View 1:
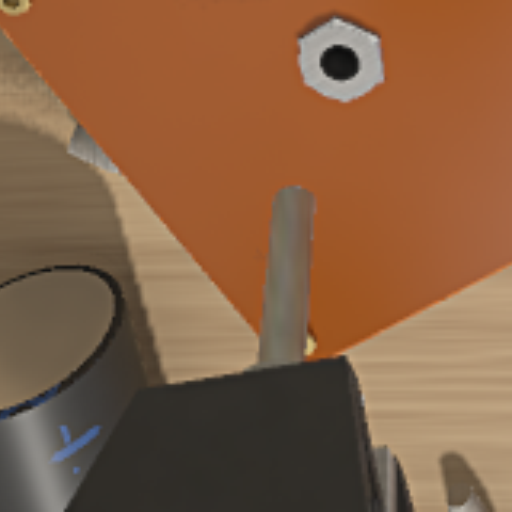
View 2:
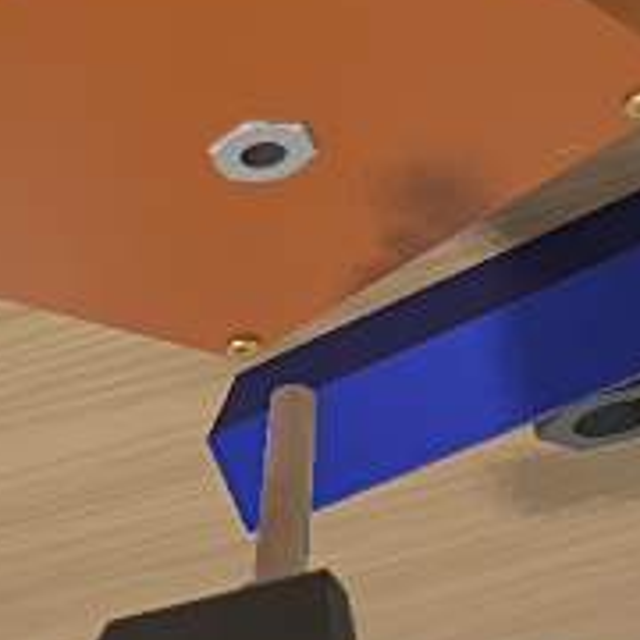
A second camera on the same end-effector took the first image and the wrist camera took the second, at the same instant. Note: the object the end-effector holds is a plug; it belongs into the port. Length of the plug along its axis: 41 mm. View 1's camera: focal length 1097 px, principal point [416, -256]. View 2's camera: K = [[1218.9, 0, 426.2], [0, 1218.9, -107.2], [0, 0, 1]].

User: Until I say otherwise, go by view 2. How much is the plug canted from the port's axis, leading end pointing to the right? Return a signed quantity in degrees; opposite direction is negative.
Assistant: +9
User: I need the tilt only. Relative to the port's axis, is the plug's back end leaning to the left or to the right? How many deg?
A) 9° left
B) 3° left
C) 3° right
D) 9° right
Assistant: A
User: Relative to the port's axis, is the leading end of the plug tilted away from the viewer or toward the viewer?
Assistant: away
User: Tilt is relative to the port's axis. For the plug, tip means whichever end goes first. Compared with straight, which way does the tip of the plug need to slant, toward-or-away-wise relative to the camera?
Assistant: Toward the camera
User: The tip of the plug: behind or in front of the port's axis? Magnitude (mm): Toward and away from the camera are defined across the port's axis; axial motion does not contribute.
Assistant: 0.2 mm behind
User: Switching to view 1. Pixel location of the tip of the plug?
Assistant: [294, 194]
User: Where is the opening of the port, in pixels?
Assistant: [340, 62]
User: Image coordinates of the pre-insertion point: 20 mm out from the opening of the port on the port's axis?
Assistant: [307, 170]
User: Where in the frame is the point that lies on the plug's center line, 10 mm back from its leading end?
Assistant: [286, 293]
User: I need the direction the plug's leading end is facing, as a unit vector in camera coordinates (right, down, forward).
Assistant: [-0.03, -0.52, 0.86]
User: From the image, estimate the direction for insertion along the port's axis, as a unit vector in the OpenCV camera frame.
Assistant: [0.10, -0.26, 0.96]
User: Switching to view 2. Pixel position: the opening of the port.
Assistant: [263, 155]
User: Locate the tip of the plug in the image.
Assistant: [294, 393]
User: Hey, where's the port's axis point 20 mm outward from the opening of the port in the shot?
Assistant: [283, 348]
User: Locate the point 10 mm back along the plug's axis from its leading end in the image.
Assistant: [286, 503]
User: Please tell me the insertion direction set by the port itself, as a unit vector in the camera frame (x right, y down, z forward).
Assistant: [-0.18, -0.71, 0.68]
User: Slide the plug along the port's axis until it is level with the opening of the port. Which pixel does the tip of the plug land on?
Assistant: [268, 155]
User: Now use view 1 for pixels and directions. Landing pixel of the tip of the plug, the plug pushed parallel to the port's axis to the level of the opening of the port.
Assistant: [336, 60]
